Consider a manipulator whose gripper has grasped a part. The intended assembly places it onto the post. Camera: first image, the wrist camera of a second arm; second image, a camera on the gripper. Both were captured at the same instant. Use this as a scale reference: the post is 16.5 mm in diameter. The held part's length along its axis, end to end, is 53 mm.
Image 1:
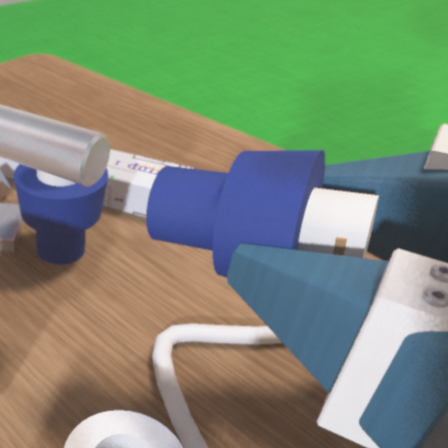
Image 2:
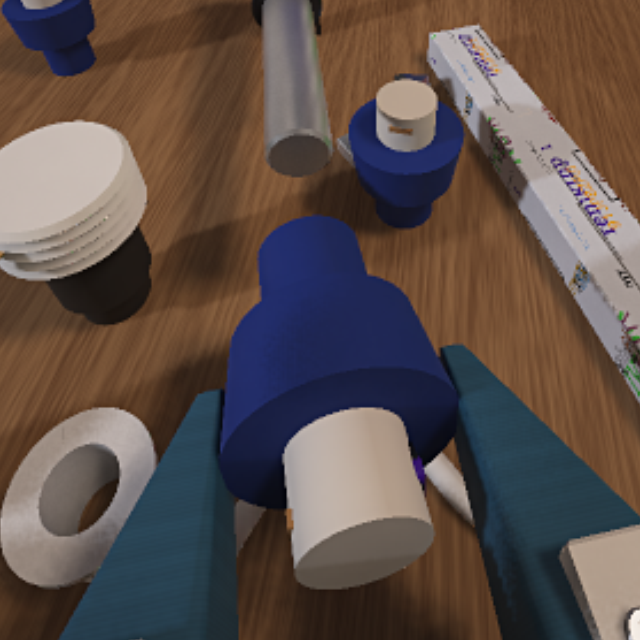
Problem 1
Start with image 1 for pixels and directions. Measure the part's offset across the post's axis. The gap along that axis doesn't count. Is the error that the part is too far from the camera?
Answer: Yes
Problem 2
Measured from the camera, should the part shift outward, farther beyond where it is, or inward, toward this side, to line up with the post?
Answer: Inward
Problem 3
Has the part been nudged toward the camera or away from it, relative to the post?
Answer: Away from it
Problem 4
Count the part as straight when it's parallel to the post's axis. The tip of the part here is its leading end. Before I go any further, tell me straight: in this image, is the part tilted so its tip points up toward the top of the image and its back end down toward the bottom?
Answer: No
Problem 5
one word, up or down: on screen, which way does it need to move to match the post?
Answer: up
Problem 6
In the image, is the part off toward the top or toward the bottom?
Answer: Bottom
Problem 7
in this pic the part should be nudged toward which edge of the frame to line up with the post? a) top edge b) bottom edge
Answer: a
